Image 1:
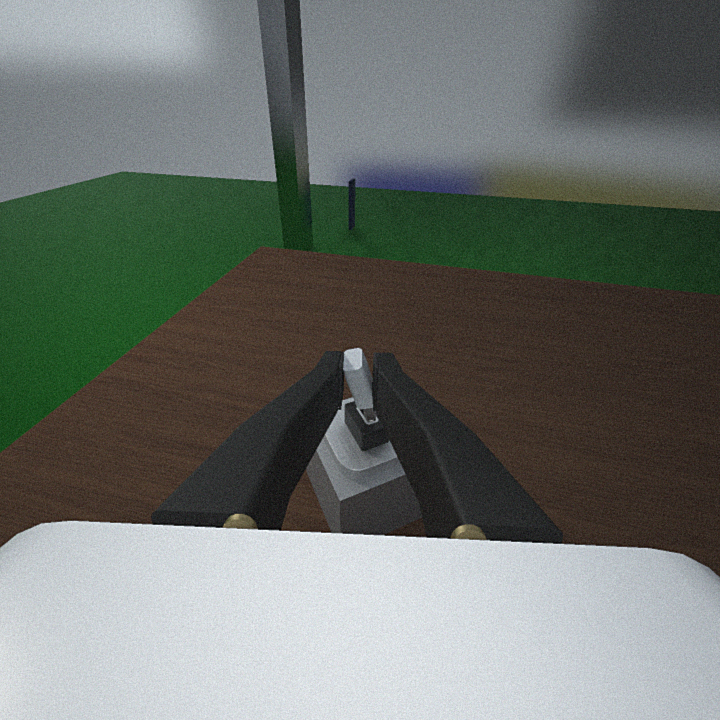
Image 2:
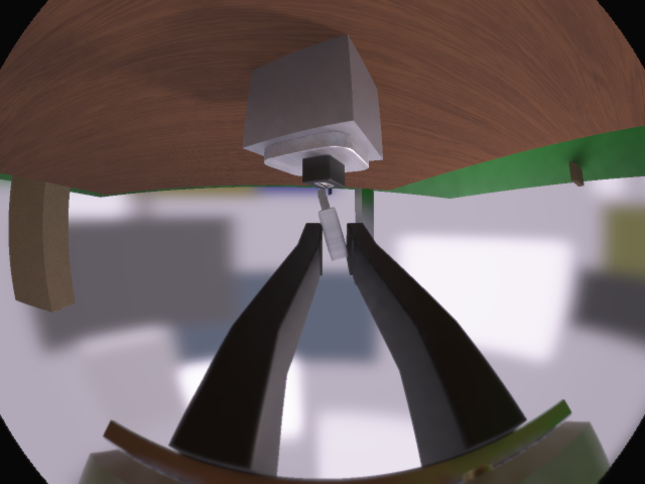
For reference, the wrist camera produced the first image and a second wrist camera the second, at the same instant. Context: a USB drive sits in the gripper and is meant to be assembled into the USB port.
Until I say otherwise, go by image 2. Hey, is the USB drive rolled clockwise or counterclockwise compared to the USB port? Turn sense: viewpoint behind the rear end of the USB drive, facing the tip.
clockwise
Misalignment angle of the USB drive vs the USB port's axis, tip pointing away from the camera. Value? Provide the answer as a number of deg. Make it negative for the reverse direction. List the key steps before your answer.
If it were straight, the USB drive would be seen about 80° from end-on
It's seen about 74° from end-on
Its rear end leans 80 - 74 = 6° closer to the camera, so its tip points farther from the camera
=> 6
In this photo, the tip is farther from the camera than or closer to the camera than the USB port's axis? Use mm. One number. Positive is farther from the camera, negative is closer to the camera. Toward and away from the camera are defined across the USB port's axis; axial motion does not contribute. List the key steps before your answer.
Image 2: tip at [321, 192], USB port at [324, 184]
Image 1: tip at [371, 411], USB port at [367, 413]
Let g be the gap along the axis, d the offset away from image 2's camera, and s the offset to the right in image 2
s ≈ -2.2 mm
In image 2 it looks 4.4 mm out along the axis: 0.98 g + 0.2 d = 4.4
In image 1 it looks 1.7 mm out along the axis: 0.69 g + 0.72 d - 0.03 s = 1.7
Solving: g = 5.0 mm, d = -2.5 mm
=> -2.5
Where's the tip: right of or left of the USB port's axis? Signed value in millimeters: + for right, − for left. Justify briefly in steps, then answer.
Tip at [321, 192], USB port at [324, 184]
Gap along the axis ≈ 5.0 mm
Pushed straight in, it lands at [321, 184]
Its miss has a component of 3.6 px left
Scale that way ≈ 1.67 px/mm
Offset = 3.6 / 1.67 = 2.2 mm
=> -2.2
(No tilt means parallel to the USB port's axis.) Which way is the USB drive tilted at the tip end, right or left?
Left
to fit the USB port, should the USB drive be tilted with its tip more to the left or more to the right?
right
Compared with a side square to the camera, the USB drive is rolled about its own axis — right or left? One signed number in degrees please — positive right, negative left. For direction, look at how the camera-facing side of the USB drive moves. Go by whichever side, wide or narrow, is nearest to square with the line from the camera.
3
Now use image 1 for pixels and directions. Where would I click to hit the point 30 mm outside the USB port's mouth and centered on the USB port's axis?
[369, 372]
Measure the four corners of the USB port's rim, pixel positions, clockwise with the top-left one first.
[358, 407], [366, 405], [376, 420], [368, 423]
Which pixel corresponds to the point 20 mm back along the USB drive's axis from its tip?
[362, 387]
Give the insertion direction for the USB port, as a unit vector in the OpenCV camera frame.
[-0.01, 0.78, 0.62]
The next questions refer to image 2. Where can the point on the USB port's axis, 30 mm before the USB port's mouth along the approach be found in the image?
[324, 234]
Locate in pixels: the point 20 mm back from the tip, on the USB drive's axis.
[330, 224]
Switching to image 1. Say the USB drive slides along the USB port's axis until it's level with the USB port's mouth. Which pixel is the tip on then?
[371, 417]
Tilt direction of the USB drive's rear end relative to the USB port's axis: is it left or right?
left
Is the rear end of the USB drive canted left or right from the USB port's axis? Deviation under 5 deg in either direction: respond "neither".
left
